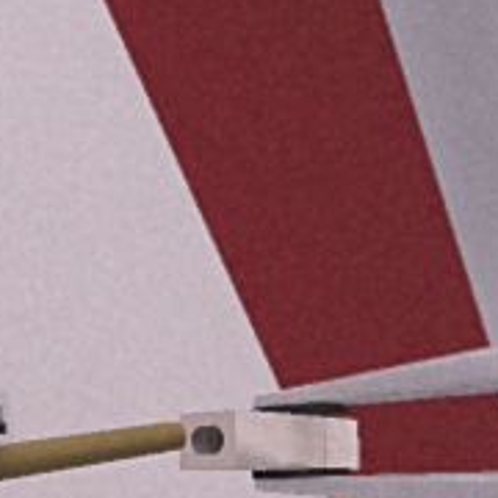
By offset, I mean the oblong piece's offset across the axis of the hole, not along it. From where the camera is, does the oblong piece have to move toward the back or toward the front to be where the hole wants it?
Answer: back
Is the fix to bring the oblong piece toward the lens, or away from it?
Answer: Away from the lens, 5 mm.
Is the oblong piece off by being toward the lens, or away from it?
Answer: Toward the lens, 5 mm.
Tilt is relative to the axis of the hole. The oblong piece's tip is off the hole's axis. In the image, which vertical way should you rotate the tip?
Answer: Down
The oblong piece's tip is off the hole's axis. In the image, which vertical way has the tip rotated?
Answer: Up
